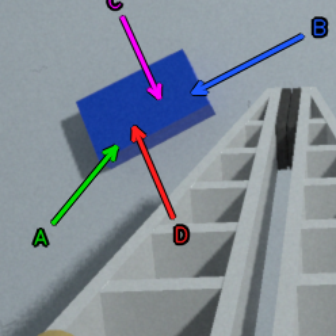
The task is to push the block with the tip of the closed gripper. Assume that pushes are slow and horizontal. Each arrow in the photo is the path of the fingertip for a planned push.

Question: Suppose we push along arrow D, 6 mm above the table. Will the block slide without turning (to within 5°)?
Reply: No
